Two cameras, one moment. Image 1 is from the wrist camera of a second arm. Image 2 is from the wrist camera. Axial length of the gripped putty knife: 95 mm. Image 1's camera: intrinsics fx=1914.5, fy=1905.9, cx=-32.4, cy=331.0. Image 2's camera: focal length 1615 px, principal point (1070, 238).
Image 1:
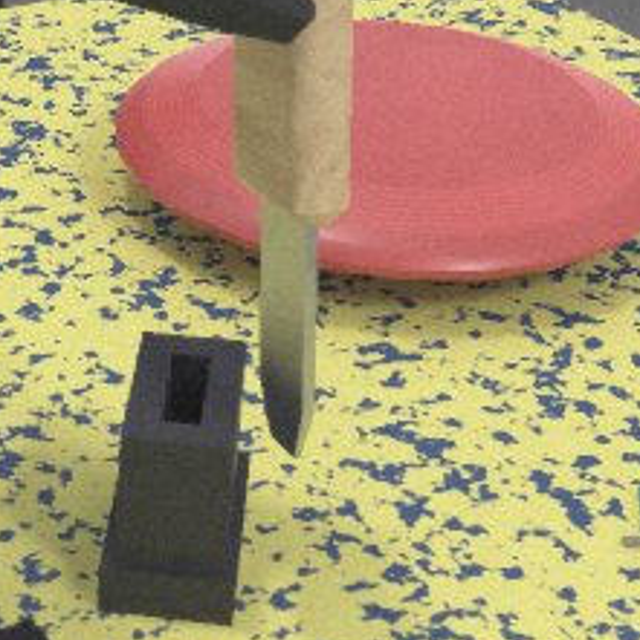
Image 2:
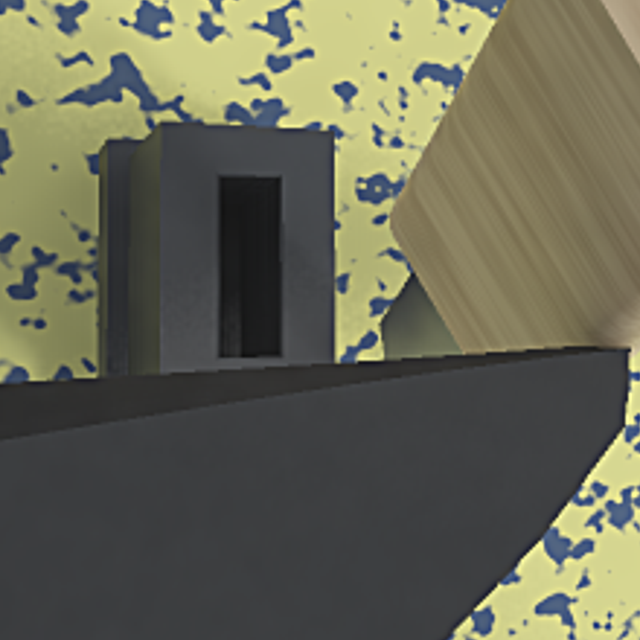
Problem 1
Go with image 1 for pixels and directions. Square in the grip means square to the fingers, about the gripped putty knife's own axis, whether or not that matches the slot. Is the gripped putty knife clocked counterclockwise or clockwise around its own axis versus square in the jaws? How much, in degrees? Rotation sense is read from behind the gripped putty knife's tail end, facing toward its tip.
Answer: Counterclockwise, 27 degrees

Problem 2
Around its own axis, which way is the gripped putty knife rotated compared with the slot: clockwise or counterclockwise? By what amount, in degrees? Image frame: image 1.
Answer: Counterclockwise, 26 degrees

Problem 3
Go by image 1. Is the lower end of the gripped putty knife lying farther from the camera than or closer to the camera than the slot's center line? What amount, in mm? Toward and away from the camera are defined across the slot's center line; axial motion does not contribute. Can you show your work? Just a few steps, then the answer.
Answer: Image 1: tip at (285, 447), slot at (186, 387)
Image 2: tip at (409, 399), slot at (250, 266)
Let g be the gap along the axis, d the offset away from image 1's camera, and s the offset to the right in image 1
s ≈ 14.7 mm
In image 1 it looks -7.3 mm out along the axis: 0.84 g + 0.55 d - 0.02 s = -7.3
In image 2 it looks 19.8 mm across the axis (down is positive): -0.86 d + 0.51 s = 19.8
Solving: g = 1.0 mm, d = -14.3 mm
Final answer: Closer, 14.3 mm

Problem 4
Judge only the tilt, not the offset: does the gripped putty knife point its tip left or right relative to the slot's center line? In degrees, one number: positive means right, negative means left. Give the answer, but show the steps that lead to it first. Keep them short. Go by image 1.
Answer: Tip at (285, 447)
50 mm back along its center line: (290, 96)
If it were straight, that would be at (319, 121)
The difference has a component of 30.0 px left
At about 7.96 px/mm, that's 30.0 / 7.96 = 3.8 mm
Its tail end leans asin(3.8 / 50) = 4° that way, so its tip points right
Final answer: 4

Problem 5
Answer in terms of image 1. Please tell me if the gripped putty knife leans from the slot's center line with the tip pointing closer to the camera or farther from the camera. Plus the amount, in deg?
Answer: Closer, 11 degrees

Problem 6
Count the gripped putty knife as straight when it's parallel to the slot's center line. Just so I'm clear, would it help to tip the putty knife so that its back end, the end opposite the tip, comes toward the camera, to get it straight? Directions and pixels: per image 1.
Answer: Yes

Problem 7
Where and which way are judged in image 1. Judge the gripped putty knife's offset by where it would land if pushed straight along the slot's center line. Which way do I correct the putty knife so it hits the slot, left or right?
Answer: left

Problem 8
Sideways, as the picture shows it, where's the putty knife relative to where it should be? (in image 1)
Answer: Too far right

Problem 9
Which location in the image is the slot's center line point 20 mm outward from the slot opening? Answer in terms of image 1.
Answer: (194, 269)

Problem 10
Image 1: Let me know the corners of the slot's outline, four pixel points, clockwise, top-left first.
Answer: (173, 352), (210, 356), (200, 424), (160, 420)

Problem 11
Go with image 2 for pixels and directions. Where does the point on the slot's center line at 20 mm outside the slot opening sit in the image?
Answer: (294, 242)

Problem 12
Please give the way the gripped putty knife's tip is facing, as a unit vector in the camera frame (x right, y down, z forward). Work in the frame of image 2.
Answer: [-0.51, 0.31, 0.80]

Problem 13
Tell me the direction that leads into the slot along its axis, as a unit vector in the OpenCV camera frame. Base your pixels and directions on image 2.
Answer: [-0.60, 0.12, 0.79]

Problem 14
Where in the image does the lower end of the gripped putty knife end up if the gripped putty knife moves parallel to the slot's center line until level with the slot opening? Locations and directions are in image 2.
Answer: (406, 399)

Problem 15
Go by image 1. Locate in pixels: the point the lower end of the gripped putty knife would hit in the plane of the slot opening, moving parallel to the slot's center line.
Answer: (284, 452)

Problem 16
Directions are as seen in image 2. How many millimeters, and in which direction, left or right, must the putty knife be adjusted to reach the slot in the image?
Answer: 15.9 mm, left

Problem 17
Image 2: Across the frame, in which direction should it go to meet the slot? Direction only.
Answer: left
